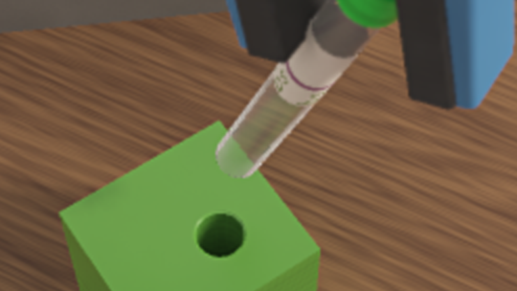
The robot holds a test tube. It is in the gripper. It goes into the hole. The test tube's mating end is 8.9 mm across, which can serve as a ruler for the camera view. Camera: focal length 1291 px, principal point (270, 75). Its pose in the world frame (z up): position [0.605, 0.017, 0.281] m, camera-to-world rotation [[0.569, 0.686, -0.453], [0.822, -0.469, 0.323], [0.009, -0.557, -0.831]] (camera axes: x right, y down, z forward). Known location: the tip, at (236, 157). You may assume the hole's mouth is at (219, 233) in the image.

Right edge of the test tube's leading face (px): (256, 158)
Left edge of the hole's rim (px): (195, 234)
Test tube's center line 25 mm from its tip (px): (271, 115)
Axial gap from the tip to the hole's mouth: 19.4 mm
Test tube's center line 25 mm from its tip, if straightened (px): (234, 87)
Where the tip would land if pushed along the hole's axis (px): (237, 204)

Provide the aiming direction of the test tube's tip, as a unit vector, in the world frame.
[-0.31, -0.11, -0.94]

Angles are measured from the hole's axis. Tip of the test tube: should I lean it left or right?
Right.

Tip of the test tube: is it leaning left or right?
Left.

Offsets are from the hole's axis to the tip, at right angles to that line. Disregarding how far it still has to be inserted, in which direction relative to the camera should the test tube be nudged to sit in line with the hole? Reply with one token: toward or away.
toward

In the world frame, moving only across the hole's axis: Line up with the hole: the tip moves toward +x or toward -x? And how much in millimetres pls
+x, 3.6 mm

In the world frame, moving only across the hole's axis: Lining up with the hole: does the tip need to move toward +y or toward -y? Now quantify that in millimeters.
-y, 6.8 mm

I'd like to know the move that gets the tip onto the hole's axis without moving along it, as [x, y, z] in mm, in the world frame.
[3.6, -6.8, 0.0]

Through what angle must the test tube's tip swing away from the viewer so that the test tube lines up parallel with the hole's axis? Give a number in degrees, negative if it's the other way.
-12

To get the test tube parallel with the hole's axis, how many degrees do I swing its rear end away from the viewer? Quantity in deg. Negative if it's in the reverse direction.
12
